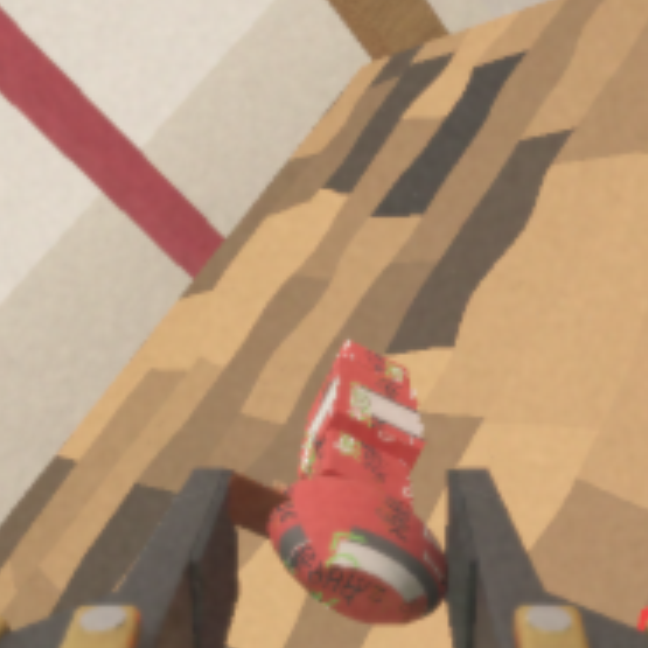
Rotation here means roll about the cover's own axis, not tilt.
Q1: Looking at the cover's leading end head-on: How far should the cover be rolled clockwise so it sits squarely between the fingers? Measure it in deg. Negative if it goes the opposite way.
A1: +26
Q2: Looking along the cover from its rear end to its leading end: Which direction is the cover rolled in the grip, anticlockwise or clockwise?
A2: Clockwise
